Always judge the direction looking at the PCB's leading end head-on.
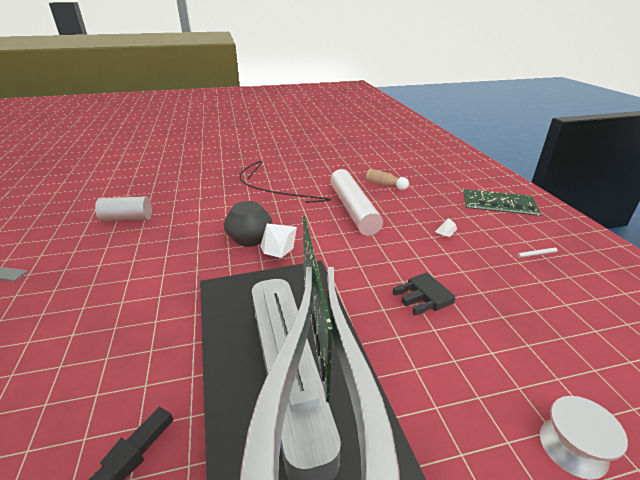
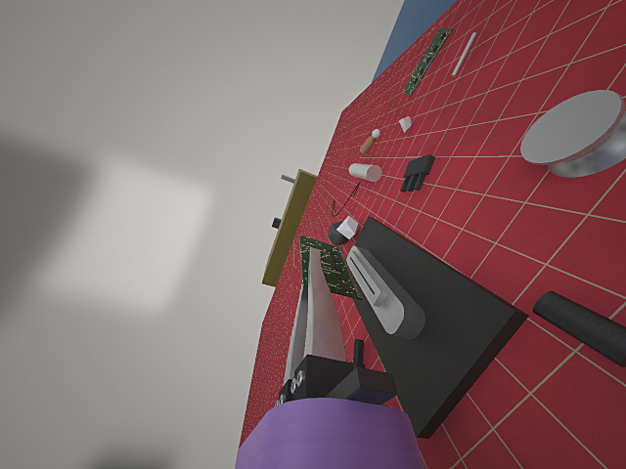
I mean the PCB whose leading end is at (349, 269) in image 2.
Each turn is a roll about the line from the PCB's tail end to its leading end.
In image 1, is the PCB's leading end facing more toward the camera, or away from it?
away
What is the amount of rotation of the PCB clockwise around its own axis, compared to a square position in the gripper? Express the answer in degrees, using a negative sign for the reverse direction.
9
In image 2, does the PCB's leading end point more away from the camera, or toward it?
away
